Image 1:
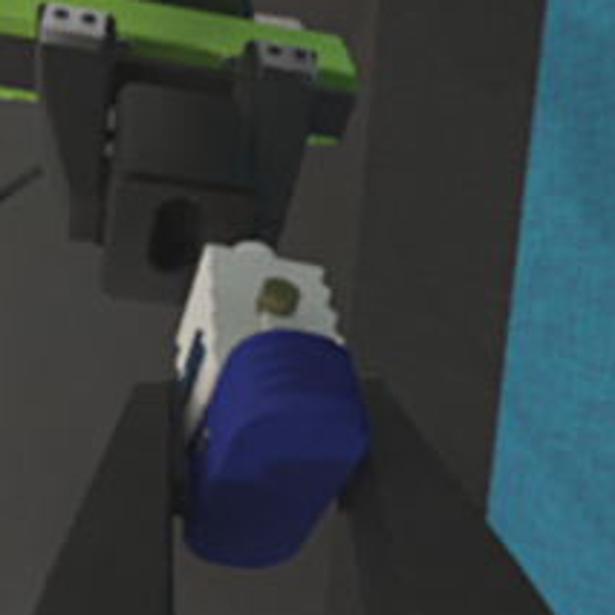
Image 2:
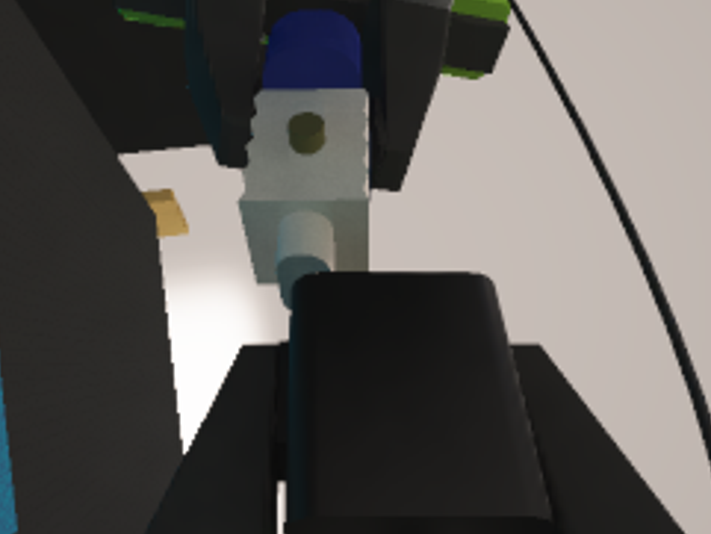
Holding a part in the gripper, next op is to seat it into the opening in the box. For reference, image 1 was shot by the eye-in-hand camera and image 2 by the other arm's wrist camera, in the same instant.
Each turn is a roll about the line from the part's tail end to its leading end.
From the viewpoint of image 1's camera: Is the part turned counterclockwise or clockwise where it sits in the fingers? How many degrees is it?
14 degrees clockwise
